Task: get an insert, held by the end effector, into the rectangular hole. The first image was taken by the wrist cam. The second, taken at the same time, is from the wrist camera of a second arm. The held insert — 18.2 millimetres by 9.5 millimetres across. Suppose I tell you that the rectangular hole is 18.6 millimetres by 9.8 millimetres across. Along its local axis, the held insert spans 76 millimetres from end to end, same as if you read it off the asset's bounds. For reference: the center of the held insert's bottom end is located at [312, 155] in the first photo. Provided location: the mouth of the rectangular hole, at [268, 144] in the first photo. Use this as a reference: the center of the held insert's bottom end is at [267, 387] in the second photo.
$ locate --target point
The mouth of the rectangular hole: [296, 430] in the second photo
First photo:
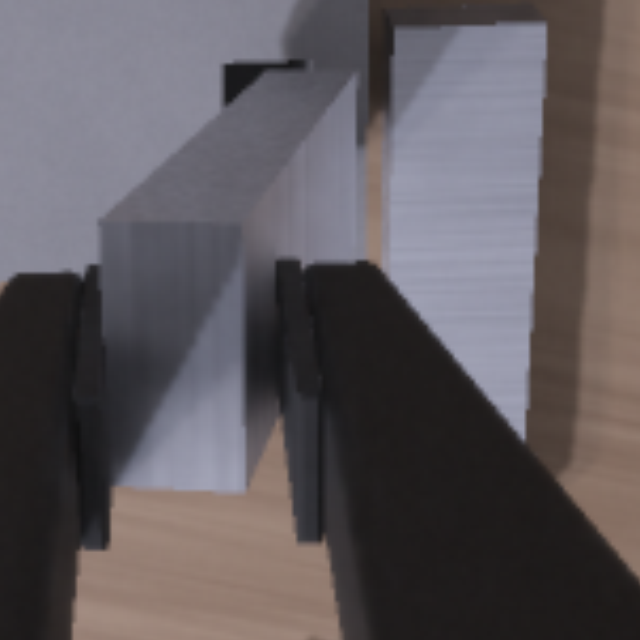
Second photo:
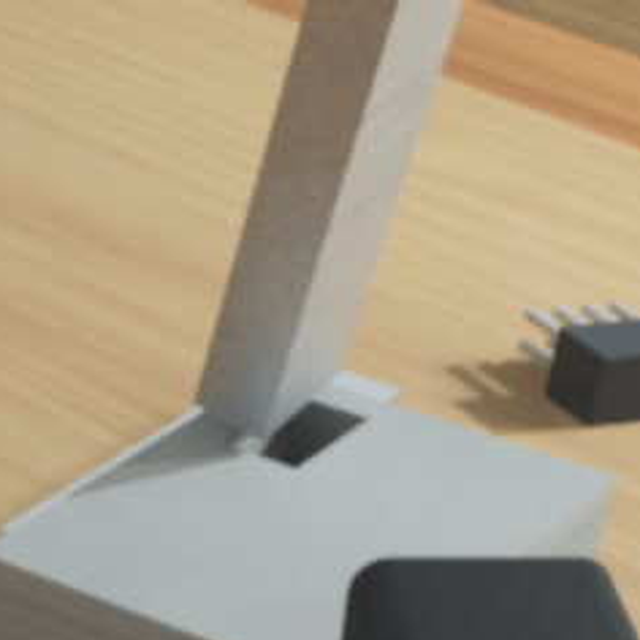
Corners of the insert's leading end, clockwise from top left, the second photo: [192, 403], [273, 335], [341, 372], [262, 442]
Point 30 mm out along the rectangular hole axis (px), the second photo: [338, 180]
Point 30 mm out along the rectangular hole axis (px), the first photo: [285, 249]
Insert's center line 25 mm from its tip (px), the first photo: [279, 203]

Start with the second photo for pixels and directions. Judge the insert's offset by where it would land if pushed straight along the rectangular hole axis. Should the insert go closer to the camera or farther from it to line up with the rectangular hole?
Closer

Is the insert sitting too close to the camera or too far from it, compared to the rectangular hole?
Too far
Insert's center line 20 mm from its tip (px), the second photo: [311, 244]

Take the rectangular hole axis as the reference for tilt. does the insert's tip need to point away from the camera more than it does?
no

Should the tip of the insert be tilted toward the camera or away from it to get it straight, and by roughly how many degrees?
Toward the camera, 13°
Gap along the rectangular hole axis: 4.0 mm
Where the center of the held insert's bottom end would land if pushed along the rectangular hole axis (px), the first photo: [309, 144]
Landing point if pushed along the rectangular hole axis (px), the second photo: [262, 419]

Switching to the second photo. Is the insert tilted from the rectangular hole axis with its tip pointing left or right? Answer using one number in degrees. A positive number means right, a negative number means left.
-6

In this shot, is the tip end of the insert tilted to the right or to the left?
It's tilted to the left.
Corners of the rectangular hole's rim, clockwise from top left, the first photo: [221, 63], [313, 59], [313, 223], [225, 226]
